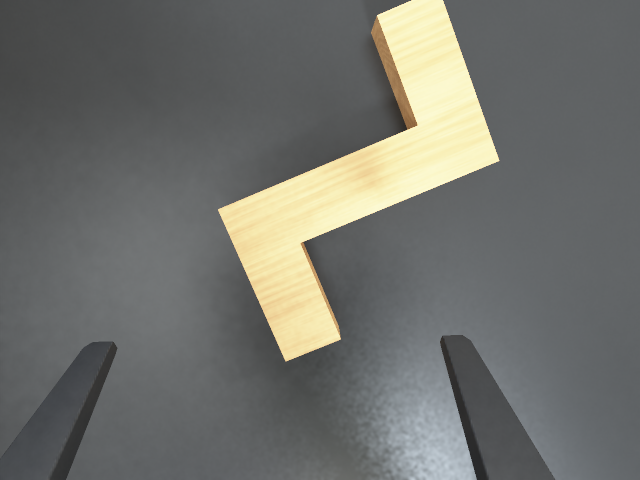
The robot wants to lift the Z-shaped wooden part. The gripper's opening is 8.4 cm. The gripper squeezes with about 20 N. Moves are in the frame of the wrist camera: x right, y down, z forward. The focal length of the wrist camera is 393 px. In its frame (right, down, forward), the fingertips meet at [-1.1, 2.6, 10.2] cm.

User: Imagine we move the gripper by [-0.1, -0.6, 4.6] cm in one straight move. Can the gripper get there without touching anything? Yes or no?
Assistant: Yes
